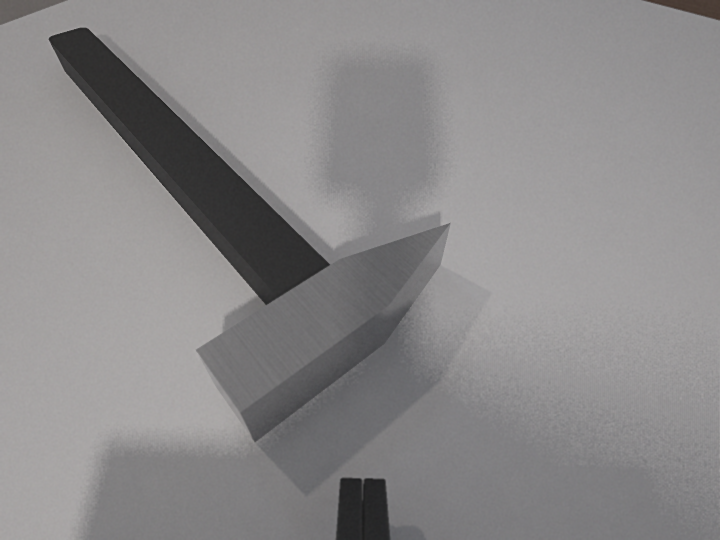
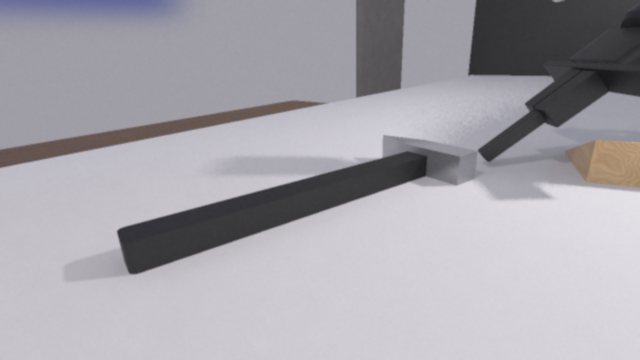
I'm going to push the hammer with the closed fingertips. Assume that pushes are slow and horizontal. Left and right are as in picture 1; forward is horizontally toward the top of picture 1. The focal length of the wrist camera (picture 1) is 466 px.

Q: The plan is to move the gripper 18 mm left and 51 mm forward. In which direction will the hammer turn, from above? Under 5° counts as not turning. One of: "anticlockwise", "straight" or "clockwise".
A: straight

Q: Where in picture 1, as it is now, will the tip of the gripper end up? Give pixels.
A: (305, 322)

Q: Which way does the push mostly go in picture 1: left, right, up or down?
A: up

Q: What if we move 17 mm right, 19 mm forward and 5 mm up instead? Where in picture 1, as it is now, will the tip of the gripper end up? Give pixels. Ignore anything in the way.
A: (423, 415)

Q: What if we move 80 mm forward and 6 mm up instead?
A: (362, 242)
